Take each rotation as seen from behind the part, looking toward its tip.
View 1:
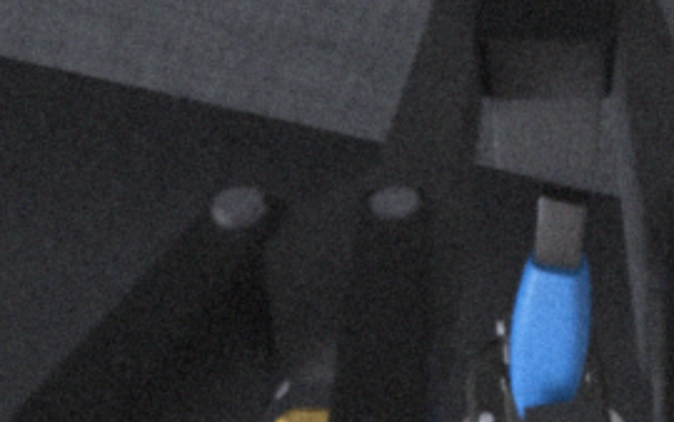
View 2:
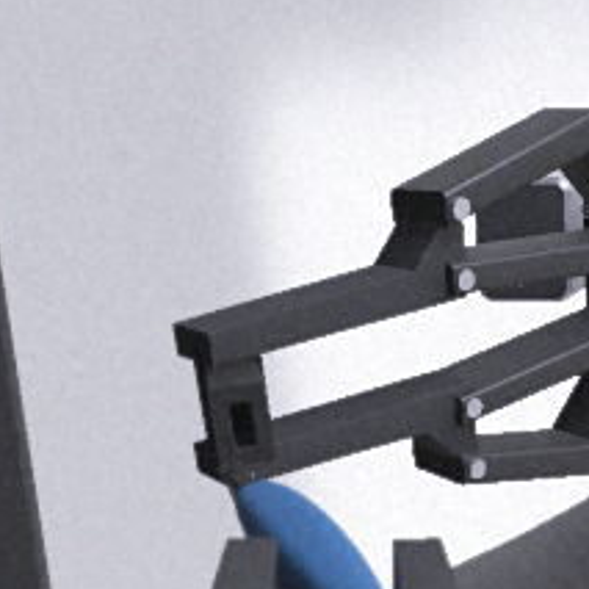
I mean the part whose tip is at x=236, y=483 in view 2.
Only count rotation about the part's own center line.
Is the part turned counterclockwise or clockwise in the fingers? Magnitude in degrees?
19° counterclockwise
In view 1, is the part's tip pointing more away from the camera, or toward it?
toward
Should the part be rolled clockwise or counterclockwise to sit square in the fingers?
clockwise
